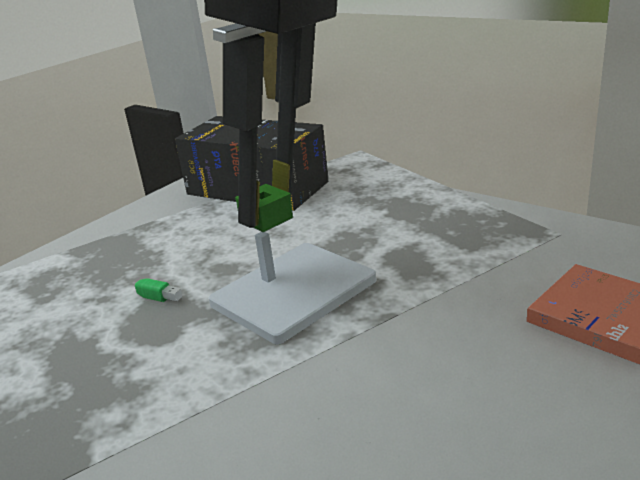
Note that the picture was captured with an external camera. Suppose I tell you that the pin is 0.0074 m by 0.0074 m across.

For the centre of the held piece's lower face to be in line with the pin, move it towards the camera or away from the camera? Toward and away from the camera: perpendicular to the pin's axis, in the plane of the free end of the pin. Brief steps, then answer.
Lower end at (266, 219), pin at (261, 234)
Gap along the axis ≈ 14.1 mm
Pushed straight on, it lands at (269, 237)
Its miss has a component of 4.5 px towards the camera
Scale that way ≈ 0.65 px/mm
Offset = 4.5 / 0.65 = 6.9 mm
=> Away
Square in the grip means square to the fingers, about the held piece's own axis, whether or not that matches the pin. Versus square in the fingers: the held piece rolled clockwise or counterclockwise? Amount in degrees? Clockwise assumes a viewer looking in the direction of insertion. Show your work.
Across its lower end, its midline runs from (250, 227) to (281, 212)
Square in the fingers, that would run from (254, 228) to (278, 211)
So it's rolled about 15° clockwise
=> 15° clockwise
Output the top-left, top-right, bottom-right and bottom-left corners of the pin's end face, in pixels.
(254, 235), (262, 230), (269, 233), (261, 237)
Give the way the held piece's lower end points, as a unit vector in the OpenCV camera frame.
[0.10, 0.87, 0.49]
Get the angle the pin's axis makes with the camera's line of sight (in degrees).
63
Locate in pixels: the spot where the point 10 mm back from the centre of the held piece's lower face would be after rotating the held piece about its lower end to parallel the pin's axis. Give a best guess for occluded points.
(264, 206)
